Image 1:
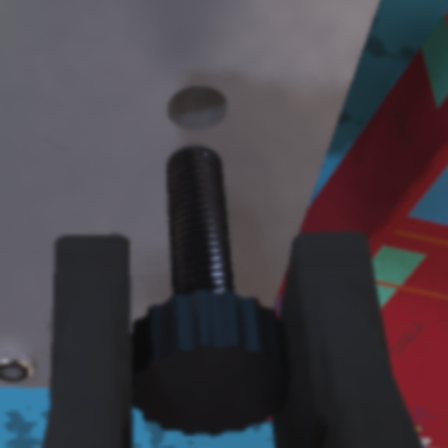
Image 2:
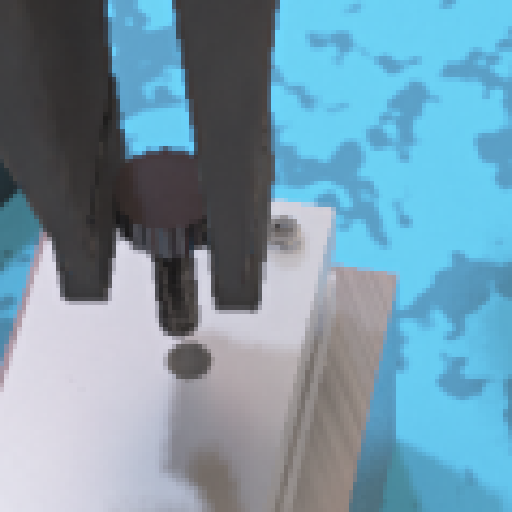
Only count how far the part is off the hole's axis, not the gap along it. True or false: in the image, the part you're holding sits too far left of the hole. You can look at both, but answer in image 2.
True
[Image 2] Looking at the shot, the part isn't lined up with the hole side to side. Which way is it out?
Left
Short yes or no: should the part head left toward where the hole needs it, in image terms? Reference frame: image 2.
No
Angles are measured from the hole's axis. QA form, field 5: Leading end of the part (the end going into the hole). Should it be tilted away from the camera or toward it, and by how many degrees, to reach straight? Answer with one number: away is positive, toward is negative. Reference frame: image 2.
2°
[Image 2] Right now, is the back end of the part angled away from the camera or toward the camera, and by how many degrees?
Away from the camera, 2 degrees
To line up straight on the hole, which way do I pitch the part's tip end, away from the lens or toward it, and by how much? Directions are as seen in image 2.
Away from the lens, 2°
